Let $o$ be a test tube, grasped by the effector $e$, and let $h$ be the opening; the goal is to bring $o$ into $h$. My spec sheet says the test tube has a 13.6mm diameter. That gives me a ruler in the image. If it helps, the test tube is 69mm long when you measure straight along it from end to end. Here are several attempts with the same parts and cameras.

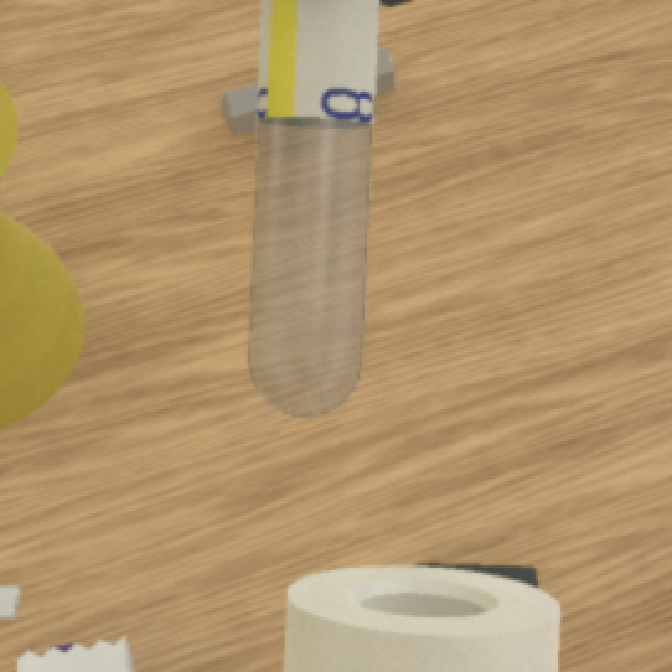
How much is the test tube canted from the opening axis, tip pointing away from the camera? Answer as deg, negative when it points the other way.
0
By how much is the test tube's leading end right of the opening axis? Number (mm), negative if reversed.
-14.8
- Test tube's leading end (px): [303, 415]
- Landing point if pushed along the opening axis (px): [296, 580]

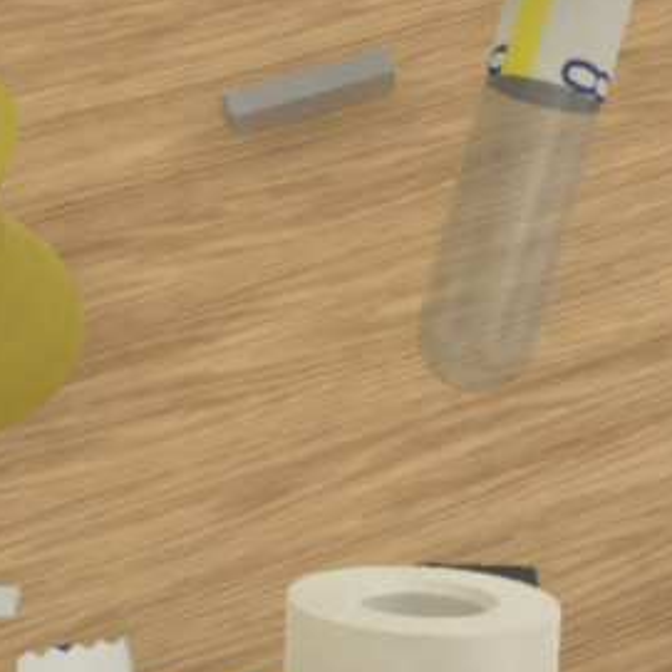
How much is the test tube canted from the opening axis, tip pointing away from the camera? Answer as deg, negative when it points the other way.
-5
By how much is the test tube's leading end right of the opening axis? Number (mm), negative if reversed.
3.2
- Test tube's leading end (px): [460, 389]
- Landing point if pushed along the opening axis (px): [450, 604]

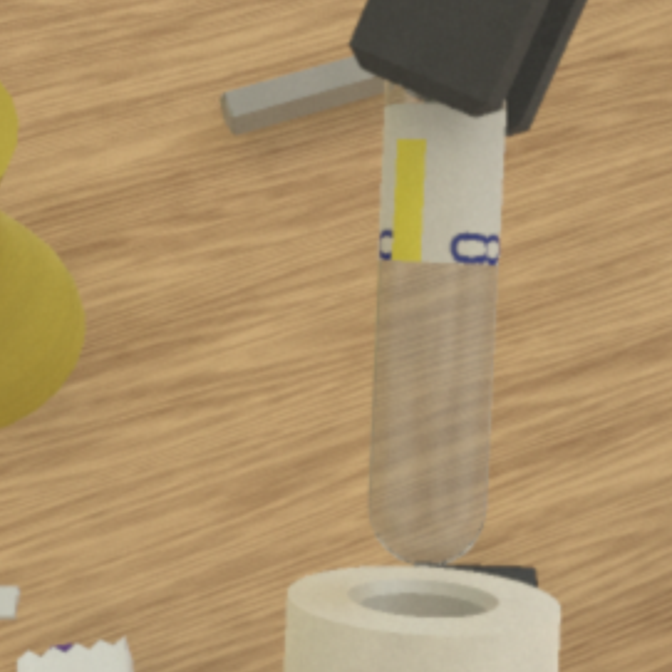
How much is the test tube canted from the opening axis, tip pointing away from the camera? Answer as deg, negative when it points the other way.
0
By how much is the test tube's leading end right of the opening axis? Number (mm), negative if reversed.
0.0
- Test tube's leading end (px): [424, 564]
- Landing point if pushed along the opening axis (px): [422, 597]

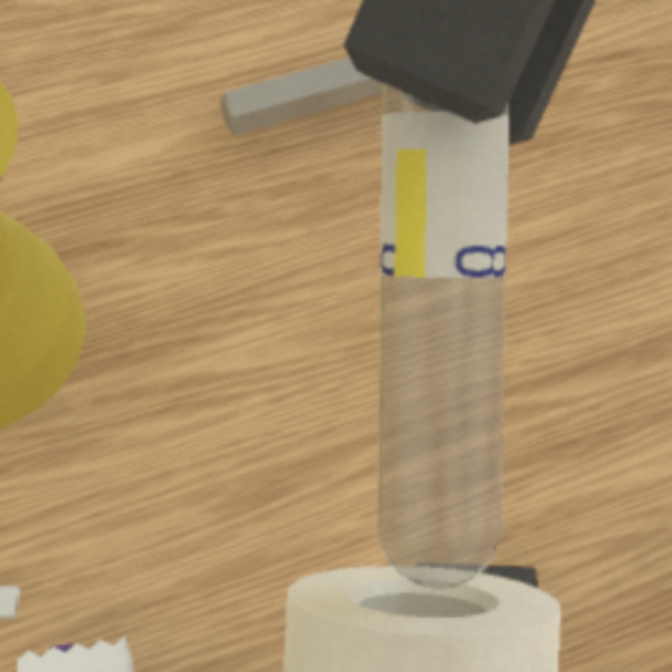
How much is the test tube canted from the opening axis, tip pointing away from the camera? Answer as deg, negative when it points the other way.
2
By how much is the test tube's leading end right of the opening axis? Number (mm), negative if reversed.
1.7
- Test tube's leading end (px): [438, 585]
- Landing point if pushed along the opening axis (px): [437, 608]

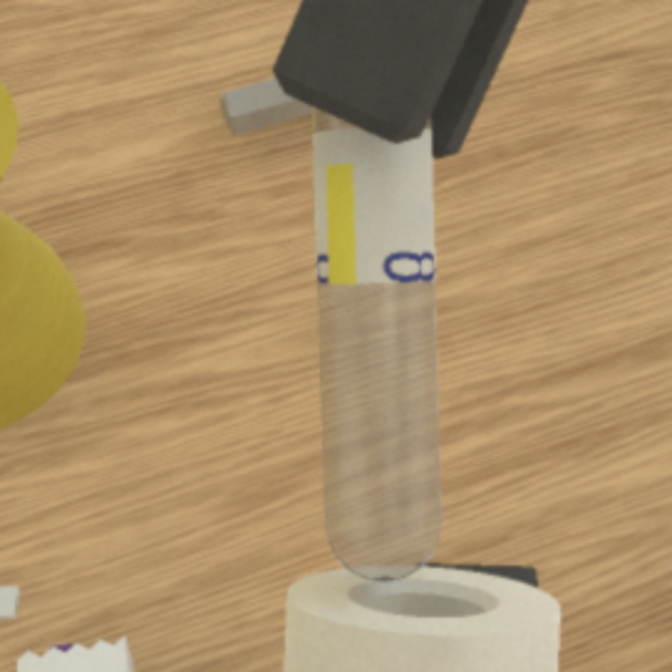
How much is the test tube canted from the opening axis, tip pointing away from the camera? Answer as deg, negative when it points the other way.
-1
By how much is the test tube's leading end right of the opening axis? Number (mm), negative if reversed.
-4.5
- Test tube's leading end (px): [384, 579]
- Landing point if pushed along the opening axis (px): [383, 590]

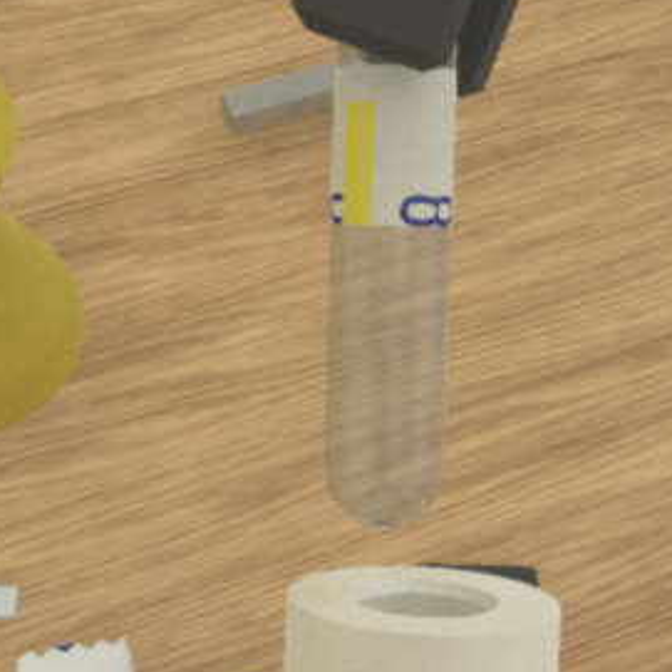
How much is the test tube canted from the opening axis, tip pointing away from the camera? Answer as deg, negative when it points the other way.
3
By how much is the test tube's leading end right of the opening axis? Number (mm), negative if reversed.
-5.1
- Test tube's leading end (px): [381, 524]
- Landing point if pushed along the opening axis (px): [378, 592]

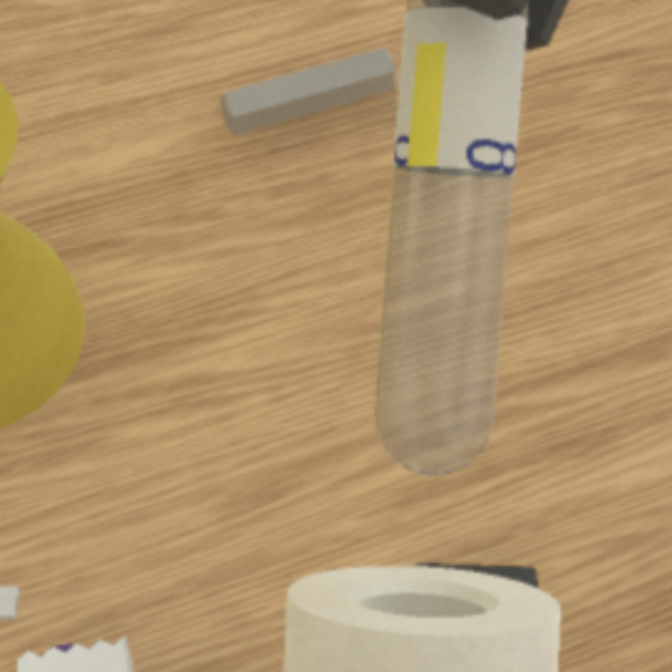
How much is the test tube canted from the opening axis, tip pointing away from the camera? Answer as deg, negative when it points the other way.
0
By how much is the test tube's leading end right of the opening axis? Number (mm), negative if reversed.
0.1
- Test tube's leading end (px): [429, 473]
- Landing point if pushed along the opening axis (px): [423, 597]

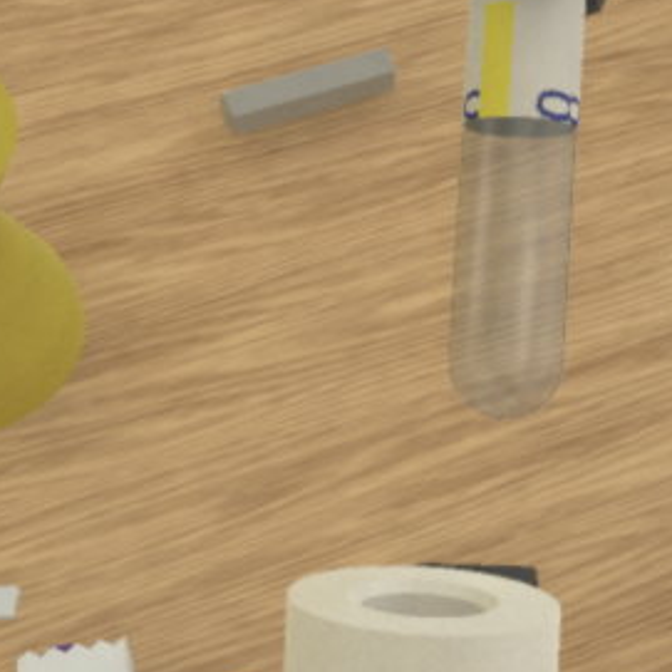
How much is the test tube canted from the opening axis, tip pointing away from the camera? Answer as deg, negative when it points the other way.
-5
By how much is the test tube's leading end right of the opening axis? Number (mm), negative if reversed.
8.2
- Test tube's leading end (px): [502, 418]
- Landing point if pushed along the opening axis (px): [494, 590]
